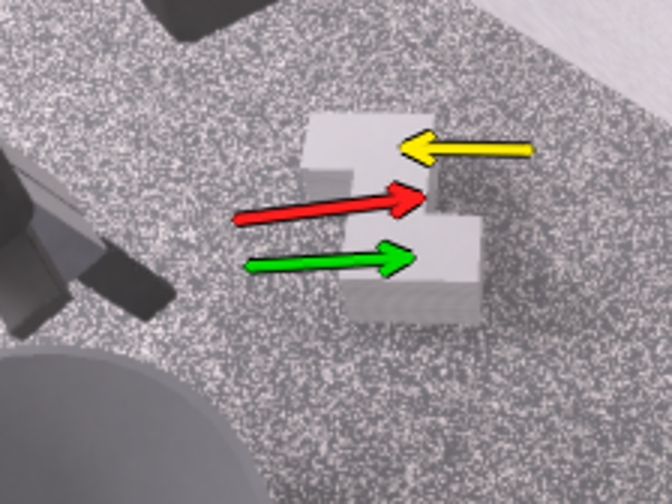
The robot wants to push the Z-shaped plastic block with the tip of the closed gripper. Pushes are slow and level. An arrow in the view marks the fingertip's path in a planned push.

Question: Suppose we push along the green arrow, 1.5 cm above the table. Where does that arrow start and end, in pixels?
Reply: From [250, 266] to [407, 257]

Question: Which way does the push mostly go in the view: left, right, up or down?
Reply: right

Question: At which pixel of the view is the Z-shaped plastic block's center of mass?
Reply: [392, 214]

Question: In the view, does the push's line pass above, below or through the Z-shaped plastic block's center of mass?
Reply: Below it

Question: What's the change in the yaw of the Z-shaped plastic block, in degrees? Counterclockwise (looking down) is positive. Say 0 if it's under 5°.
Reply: 31
